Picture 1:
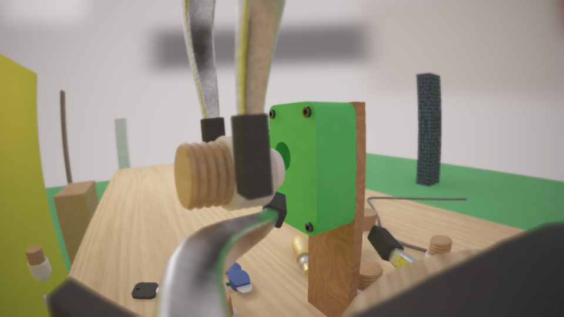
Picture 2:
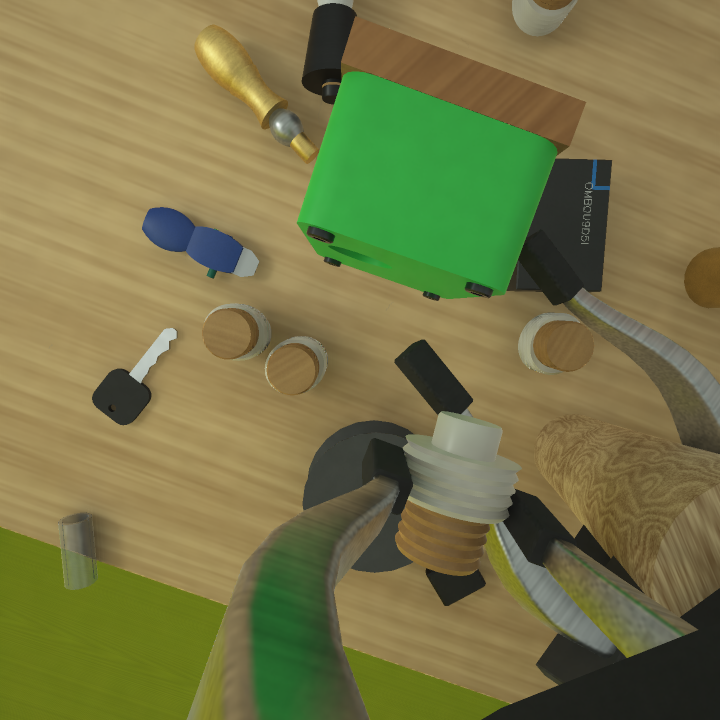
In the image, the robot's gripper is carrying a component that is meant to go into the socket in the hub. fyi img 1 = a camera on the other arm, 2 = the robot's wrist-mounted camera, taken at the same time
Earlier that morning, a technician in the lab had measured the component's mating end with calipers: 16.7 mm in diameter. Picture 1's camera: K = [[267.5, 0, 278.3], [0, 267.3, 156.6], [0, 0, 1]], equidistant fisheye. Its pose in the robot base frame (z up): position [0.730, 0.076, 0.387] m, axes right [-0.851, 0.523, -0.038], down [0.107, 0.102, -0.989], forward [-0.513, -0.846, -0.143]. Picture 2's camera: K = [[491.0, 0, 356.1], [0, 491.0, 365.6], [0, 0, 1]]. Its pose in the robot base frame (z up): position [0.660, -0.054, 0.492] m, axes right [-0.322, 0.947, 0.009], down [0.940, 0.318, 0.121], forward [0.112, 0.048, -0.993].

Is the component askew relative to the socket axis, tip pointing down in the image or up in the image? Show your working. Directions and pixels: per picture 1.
Tip at (272, 169)
30 mm back along its center line: (201, 175)
If it were straight, that would be at (199, 180)
The difference has a component of 4.8 px up in the image
At about 2.89 px/mm, that's 4.8 / 2.89 = 1.7 mm
Its tail end leans asin(1.7 / 30) = 3° that way, so its tip points down in the image
So: down

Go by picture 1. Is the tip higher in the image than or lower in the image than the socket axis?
lower

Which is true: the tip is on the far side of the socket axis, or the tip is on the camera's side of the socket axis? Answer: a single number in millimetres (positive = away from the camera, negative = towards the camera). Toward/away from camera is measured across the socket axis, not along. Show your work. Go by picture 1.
Picture 1: tip at (272, 169), socket at (282, 156)
Picture 2: tip at (470, 419), socket at (360, 257)
Let g be the gap along the axis, d the offset away from picture 1's camera, and s the offset downward in picture 1
s ≈ 5.5 mm
In picture 1 it looks 4.4 mm out along the axis: 0.85 g + 0.52 d - 0.01 s = 4.4
In picture 2 it looks 40.7 mm across the axis (right is positive): -0.98 d + 0.2 s = 40.7
Solving: g = 30.0 mm, d = -40.4 mm
So: -40.4

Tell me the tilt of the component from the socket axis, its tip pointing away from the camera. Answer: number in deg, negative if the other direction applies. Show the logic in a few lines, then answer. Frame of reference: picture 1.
If it were straight, the component would be seen about 61° from end-on
It's seen about 55° from end-on
Its tail end leans 61 - 55 = 6° towards the camera, so its tip points away from the camera
So: +6
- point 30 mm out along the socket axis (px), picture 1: (234, 162)
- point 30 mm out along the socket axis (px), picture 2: (323, 368)
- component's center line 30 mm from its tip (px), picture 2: (442, 529)
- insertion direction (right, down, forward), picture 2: [0.32, -0.94, -0.11]
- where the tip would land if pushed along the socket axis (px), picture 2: (512, 309)
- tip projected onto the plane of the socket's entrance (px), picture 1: (329, 160)

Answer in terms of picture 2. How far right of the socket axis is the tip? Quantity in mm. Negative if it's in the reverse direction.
+40.6
